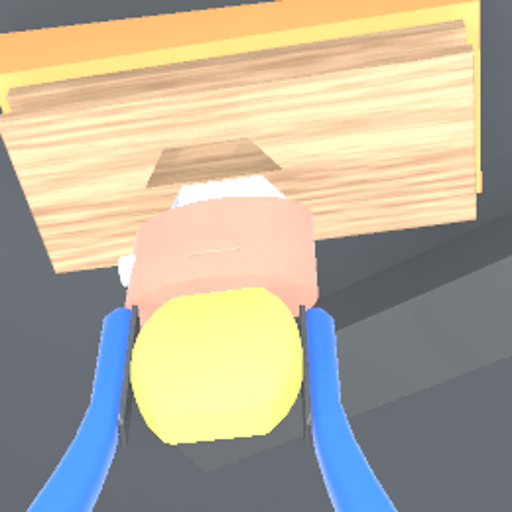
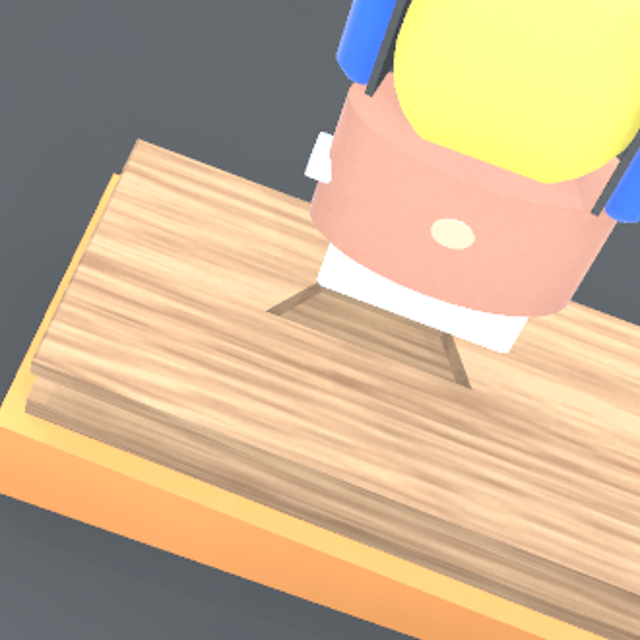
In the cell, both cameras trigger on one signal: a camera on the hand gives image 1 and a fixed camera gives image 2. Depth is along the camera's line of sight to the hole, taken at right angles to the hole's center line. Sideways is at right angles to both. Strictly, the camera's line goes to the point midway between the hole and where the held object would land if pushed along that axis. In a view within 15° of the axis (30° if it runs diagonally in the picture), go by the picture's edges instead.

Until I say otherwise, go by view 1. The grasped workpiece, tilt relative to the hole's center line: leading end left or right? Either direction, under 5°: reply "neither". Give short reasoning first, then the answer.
Leading end at [225, 194]
50 mm back along its center line: [214, 412]
If it were straight, that would be at [215, 411]
The difference has a component of 0.5 px left
At about 7.51 px/mm, that's 0.5 / 7.51 = 0.1 mm
Its back end leans asin(0.1 / 50) = 0° that way
Final answer: neither
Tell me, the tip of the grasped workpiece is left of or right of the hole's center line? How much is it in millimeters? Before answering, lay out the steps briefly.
Leading end at [225, 194], hole at [209, 161]
Gap along the axis ≈ 9.2 mm
Pushed straight in, it lands at [226, 164]
Its miss has a component of 17.3 px right
Scale that way ≈ 5.6 px/mm
Offset = 17.3 / 5.6 = 3.1 mm
Final answer: right, 3.1 mm
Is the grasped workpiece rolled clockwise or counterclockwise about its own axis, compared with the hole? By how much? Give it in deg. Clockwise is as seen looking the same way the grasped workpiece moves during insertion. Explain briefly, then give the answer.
Across its leading end, its midline runs from [166, 202] to [285, 186]
Matched to the hole, that would run from [166, 202] to [285, 186]
So it's rolled about 0°
Final answer: 0°
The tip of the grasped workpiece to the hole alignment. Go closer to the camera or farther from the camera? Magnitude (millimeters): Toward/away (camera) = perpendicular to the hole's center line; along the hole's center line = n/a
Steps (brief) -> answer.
View 1: leading end at [225, 194], hole at [209, 161]
View 2: leading end at [417, 299], hole at [377, 324]
Let g be the gap along the axis, d the offset away from view 1's camera, and s the offset to the right in view 1
s ≈ 3.1 mm
In view 1 it looks 5.4 mm out along the axis: 0.55 g + 0.84 d - 0.01 s = 5.4
In view 2 it looks 4.4 mm out along the axis: 0.57 g - 0.81 d - 0.16 s = 4.4
Solving: g = 9.2 mm, d = 0.4 mm
Final answer: closer, 0.4 mm
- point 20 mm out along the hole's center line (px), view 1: [204, 229]
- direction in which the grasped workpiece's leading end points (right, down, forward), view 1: [0.01, -0.67, 0.74]
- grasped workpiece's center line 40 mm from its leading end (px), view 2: [525, 65]
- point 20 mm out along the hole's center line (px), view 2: [420, 226]
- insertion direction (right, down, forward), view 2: [-0.10, 0.46, 0.88]
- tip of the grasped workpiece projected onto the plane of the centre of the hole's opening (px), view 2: [398, 341]
